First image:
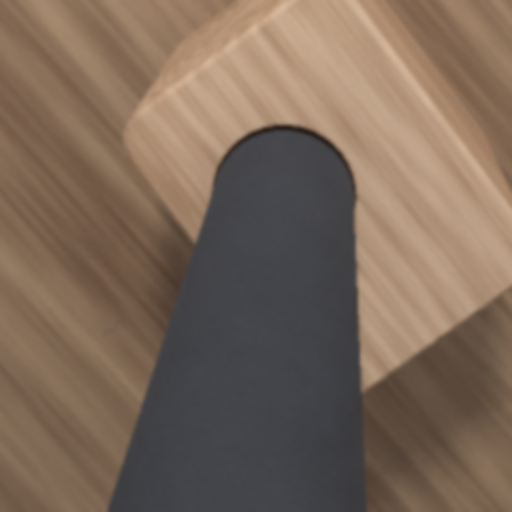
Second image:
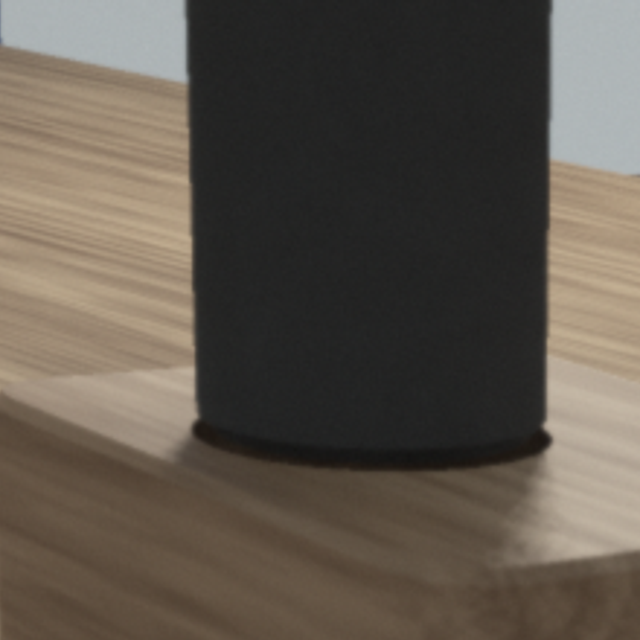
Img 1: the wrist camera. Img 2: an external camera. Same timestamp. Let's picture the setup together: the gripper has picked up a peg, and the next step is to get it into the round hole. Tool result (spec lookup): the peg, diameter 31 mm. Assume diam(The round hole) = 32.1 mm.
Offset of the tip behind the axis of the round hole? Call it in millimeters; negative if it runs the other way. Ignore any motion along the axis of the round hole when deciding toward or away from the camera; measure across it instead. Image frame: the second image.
0

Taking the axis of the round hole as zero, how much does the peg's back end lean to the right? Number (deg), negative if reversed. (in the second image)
0
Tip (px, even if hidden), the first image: [284, 197]
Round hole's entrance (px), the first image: [284, 195]
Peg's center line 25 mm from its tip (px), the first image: [276, 248]
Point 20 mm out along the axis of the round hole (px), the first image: [279, 235]
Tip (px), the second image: [373, 430]
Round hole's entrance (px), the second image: [374, 432]
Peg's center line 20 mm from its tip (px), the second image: [372, 207]
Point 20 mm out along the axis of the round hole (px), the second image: [374, 210]
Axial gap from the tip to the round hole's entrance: 0 mm
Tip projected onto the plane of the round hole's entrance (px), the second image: [373, 433]
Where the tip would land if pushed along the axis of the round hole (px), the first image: [284, 196]

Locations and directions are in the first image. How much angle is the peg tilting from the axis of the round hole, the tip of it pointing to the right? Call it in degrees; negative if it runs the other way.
0
